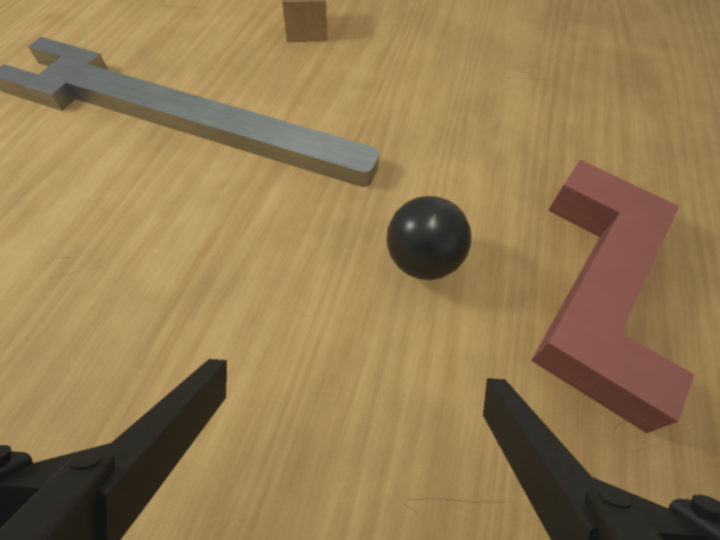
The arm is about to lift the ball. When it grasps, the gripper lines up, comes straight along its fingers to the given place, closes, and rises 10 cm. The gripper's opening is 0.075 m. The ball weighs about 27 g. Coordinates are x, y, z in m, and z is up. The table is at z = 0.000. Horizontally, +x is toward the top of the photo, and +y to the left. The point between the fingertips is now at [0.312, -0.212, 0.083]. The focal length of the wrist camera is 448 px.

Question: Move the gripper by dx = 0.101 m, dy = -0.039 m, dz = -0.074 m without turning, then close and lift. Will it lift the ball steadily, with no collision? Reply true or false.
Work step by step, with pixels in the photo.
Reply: Open fingertips: [357, 243] and [493, 252]
Their height above the table: 0.009 m
Way in: clear.
The fingers overlap it by 0.033 m from their tips.
Width at the pads: 0.043 m
Once gripped, the pads press on it head-on.
Weight: about 27 g
Center of mass: [428, 238]
The pads can hold that.
Answer: true

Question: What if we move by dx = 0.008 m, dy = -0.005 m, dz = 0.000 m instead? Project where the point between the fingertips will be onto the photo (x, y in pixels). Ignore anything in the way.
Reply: [371, 363]

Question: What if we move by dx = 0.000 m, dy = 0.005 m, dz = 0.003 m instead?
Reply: [339, 384]

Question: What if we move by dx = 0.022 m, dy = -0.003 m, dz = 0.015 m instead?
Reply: [367, 297]

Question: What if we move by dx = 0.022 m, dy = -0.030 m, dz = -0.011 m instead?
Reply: [443, 334]

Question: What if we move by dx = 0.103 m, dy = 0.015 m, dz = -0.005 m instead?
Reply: [321, 148]

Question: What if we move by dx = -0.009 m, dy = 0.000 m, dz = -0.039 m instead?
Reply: [353, 446]
